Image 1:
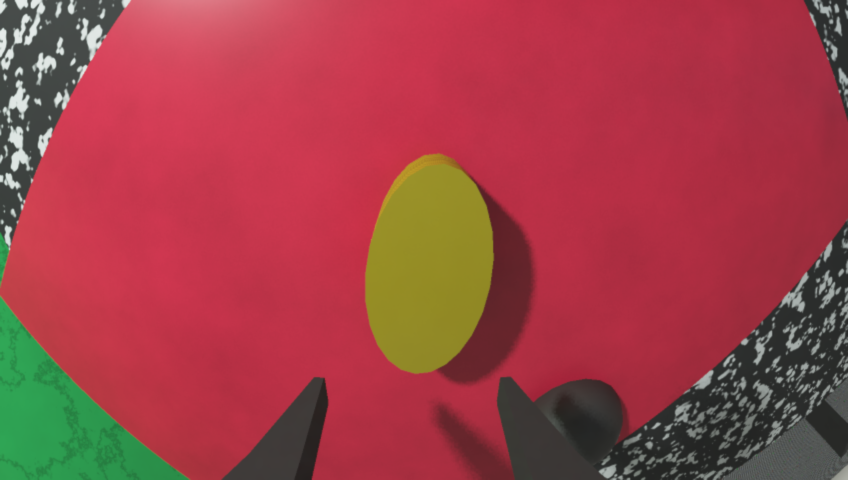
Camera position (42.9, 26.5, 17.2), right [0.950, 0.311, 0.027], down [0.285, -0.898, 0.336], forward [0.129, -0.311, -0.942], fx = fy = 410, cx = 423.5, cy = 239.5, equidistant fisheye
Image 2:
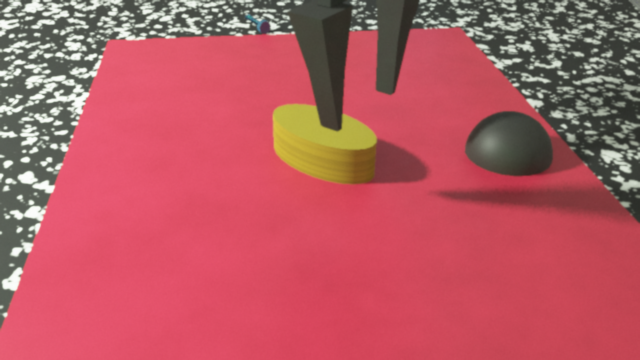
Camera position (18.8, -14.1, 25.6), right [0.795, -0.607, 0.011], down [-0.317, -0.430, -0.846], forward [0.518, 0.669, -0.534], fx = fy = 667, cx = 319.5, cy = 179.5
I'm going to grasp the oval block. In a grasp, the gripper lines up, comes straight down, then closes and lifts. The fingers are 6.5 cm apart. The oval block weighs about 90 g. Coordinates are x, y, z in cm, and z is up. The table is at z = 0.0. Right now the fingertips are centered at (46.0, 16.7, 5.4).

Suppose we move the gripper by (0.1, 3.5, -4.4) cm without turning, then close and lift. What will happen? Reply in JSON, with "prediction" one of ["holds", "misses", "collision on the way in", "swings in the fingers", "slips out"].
{"prediction": "holds"}

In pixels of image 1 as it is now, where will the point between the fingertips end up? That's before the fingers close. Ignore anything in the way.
(438, 263)

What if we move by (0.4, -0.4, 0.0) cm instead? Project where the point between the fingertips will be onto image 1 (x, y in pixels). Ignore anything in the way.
(420, 401)

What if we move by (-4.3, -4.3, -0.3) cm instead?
(288, 430)
